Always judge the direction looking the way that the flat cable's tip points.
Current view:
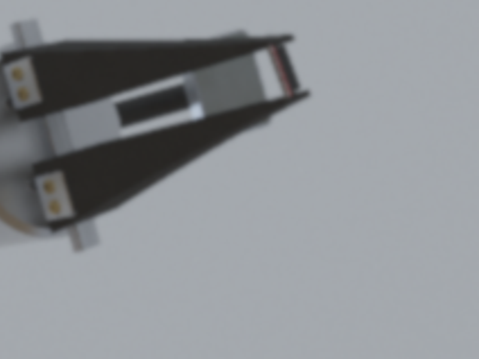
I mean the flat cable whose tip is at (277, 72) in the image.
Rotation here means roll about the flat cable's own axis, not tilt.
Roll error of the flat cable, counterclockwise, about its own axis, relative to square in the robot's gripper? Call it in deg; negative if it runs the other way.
-5
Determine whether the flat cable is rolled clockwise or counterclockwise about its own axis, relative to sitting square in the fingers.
Clockwise
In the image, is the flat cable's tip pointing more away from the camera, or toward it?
Toward
